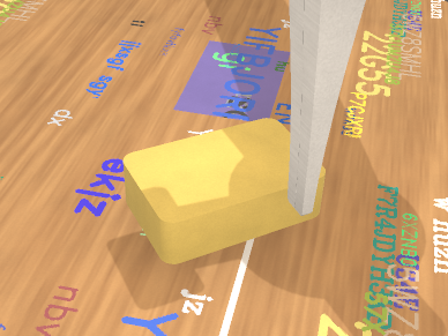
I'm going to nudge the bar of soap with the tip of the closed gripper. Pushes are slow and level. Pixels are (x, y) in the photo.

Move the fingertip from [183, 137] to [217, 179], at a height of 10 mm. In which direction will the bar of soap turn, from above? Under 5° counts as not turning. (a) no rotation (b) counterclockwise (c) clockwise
a
